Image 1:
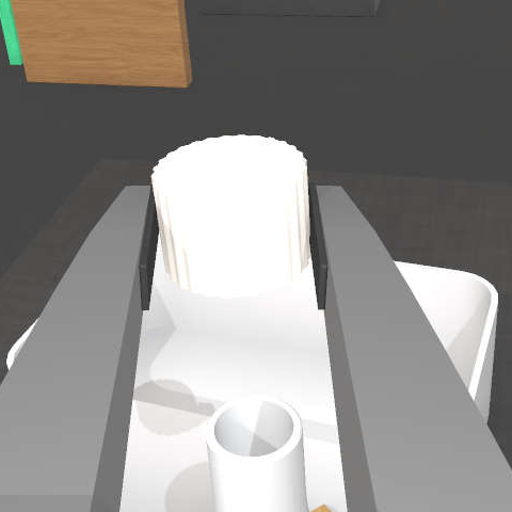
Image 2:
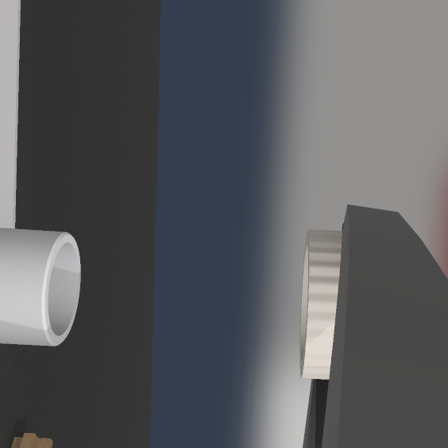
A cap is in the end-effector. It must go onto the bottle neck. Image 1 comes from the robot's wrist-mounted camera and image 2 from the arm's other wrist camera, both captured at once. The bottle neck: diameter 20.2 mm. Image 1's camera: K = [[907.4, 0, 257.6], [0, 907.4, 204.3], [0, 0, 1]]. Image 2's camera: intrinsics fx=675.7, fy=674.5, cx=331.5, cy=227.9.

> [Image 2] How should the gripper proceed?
It's lined up and straight, so guide it straight on.
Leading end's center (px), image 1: (238, 255)
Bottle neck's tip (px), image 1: (253, 427)
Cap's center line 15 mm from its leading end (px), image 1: (230, 183)
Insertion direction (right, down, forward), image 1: [0.07, 0.86, 0.50]
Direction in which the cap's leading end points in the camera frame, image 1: [0.08, 0.87, 0.49]
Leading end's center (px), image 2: (304, 302)
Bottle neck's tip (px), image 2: (64, 288)
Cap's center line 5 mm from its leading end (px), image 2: (331, 303)
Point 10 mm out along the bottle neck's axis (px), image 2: (121, 292)
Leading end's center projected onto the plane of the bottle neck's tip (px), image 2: (64, 288)
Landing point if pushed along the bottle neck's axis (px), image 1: (253, 427)
